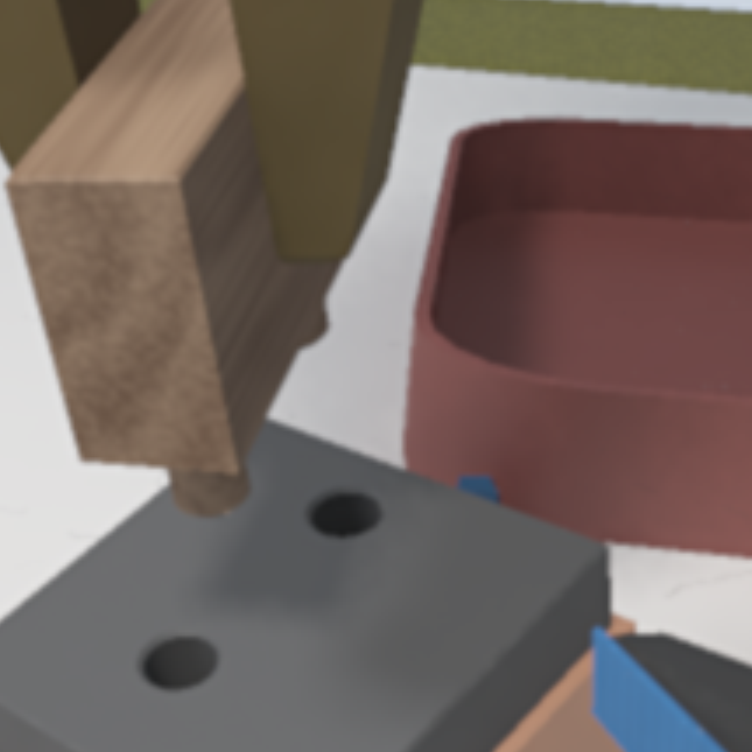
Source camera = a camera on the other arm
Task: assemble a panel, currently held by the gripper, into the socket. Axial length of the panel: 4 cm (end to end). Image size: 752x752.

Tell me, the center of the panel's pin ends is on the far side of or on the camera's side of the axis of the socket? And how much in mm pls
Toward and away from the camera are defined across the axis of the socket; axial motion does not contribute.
2.4 mm to the far side
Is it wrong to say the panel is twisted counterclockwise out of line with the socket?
No
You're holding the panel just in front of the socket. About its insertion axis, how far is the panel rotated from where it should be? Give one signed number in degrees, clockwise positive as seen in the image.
-23°
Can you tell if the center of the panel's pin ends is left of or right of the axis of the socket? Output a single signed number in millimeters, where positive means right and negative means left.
2.5
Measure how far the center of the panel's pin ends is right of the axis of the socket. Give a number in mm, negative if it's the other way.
2.5
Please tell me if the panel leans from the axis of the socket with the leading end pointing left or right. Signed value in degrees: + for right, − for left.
0
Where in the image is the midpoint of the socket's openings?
(265, 582)
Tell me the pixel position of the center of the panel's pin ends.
(256, 410)
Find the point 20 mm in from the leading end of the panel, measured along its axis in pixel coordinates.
(224, 242)
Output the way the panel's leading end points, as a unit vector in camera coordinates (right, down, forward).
[0.22, 0.79, 0.58]
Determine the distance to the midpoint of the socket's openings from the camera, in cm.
17.9 cm
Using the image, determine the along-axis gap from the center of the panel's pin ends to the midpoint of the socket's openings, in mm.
21.0
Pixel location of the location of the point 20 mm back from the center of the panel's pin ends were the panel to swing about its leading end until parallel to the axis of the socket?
(224, 242)
